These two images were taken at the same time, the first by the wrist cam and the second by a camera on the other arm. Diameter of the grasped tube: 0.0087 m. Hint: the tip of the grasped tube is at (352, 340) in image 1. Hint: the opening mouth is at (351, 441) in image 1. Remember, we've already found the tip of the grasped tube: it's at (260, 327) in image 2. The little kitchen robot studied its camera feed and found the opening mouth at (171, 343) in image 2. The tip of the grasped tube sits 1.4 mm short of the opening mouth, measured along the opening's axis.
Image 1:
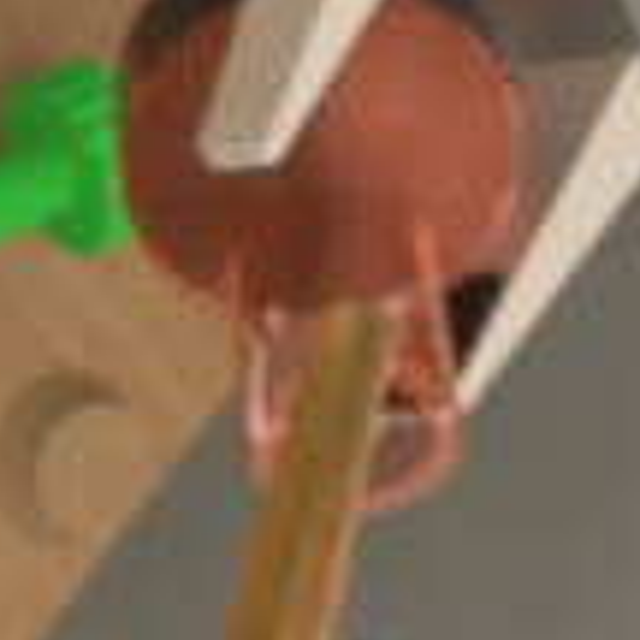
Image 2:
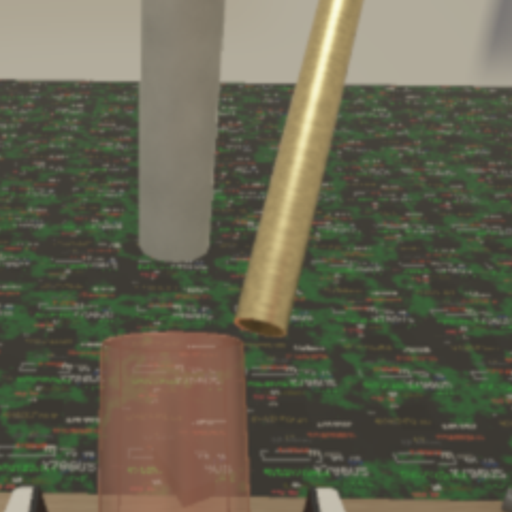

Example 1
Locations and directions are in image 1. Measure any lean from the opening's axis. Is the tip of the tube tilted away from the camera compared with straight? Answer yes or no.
yes

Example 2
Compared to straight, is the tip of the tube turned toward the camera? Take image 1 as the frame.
No

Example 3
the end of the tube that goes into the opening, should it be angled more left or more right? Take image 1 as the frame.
left

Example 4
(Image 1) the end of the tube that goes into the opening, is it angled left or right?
right

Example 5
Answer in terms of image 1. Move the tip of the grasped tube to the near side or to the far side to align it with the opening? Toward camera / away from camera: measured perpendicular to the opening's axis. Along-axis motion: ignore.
Far side

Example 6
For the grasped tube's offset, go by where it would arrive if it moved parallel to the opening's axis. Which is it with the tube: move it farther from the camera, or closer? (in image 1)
Move it farther from the camera, 16.3 mm.
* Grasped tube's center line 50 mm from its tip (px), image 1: (280, 620)
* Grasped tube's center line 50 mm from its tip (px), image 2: (321, 80)
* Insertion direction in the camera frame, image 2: [0.00, 0.96, -0.27]
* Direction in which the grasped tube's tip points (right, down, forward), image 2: [-0.29, 0.90, -0.33]
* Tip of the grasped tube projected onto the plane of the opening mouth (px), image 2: (260, 336)
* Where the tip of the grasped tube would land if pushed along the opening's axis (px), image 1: (351, 331)

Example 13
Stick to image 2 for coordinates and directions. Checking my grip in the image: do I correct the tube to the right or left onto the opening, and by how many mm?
Left, 15.0 mm
